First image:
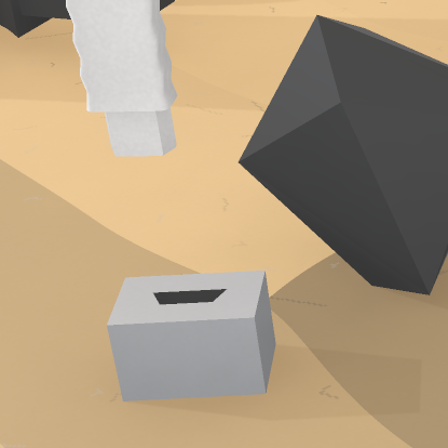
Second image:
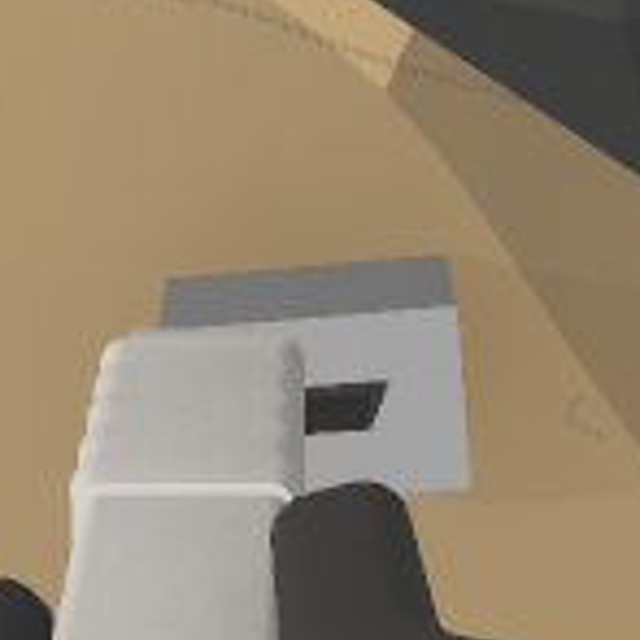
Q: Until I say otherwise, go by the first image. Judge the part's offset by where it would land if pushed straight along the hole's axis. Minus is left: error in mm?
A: -3.2 mm
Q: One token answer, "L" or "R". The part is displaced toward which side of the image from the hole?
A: L
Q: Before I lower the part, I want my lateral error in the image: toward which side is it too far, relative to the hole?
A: The left.
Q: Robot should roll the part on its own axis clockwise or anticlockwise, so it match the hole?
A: anticlockwise
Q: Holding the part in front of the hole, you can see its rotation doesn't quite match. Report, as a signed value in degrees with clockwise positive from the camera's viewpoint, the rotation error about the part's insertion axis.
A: +5 degrees
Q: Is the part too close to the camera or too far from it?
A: Too far
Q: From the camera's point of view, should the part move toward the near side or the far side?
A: Toward the near side.
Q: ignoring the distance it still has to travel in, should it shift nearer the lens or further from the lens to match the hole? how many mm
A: nearer the lens, 13.7 mm
